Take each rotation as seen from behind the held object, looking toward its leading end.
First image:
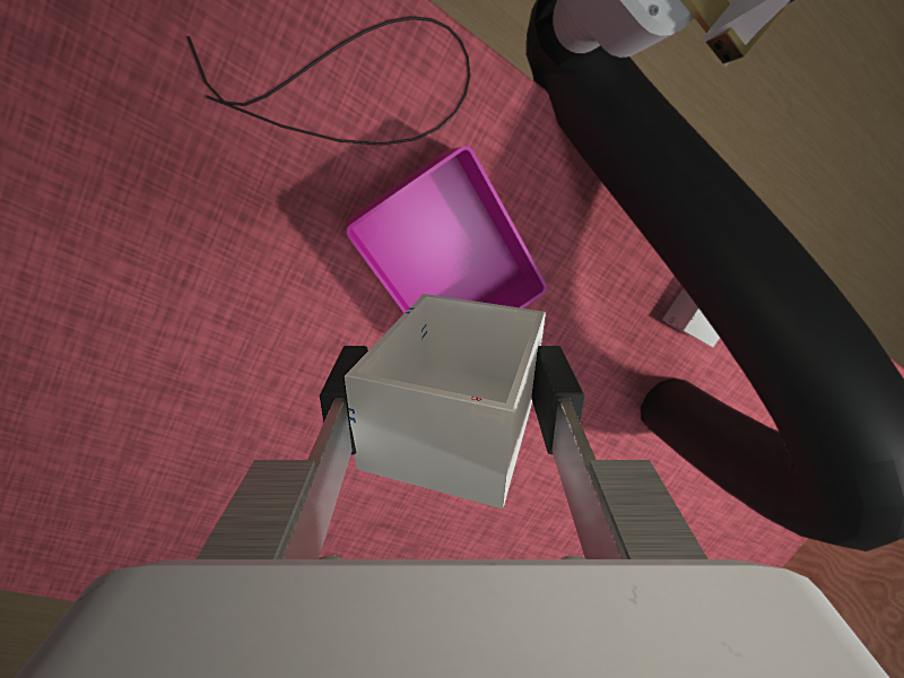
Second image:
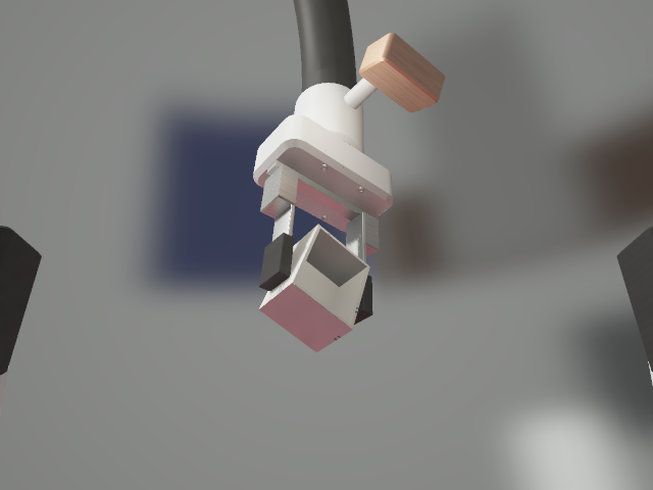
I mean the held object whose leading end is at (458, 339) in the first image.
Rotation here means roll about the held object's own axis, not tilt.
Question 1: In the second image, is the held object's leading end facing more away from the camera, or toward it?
Toward

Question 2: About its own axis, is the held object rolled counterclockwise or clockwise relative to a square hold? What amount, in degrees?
18 degrees counterclockwise

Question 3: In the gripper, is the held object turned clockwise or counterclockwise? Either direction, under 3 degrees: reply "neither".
Counterclockwise
